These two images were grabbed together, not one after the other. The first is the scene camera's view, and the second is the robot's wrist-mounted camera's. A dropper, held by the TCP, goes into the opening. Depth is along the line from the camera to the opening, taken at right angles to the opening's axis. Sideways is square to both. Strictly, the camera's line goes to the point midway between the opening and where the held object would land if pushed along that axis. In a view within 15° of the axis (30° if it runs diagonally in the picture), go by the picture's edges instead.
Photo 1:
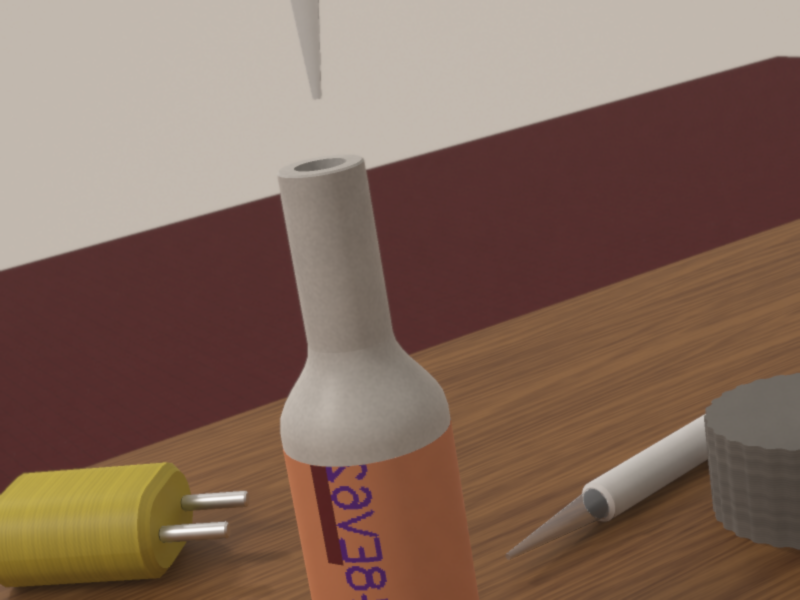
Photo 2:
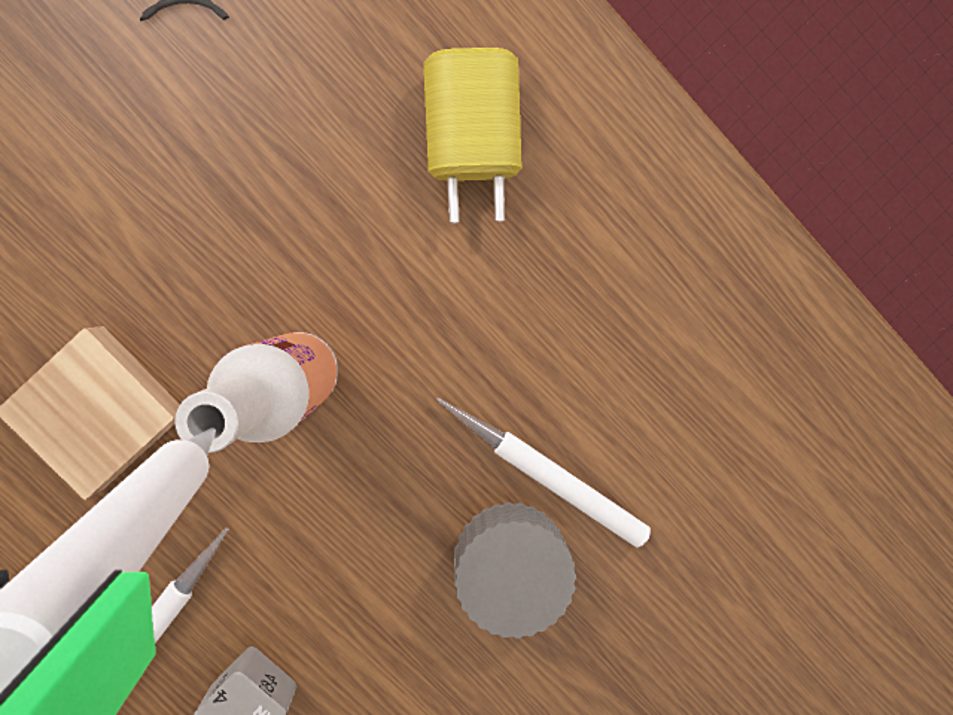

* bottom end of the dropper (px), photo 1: (317, 99)
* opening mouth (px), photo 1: (320, 164)
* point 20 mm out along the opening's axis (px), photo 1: (301, 59)
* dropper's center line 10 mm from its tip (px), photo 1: (310, 46)
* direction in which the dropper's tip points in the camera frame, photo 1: [0.12, 0.98, 0.16]
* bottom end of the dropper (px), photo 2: (212, 431)
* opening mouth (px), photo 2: (206, 422)
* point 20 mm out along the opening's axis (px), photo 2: (177, 438)
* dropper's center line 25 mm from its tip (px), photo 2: (191, 454)
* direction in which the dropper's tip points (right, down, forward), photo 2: [-0.18, -0.11, 0.98]
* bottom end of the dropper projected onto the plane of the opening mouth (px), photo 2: (226, 422)
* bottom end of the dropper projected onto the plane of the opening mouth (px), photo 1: (327, 158)
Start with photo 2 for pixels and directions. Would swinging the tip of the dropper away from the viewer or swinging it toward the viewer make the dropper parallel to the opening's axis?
toward
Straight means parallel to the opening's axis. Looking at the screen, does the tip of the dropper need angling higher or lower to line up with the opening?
Lower
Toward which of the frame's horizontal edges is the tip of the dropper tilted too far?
Toward the top edge
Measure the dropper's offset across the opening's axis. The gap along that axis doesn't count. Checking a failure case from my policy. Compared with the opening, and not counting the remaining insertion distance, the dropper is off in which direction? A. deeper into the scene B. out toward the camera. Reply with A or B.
B
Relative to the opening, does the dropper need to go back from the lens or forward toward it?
Back from the lens, 5 mm.
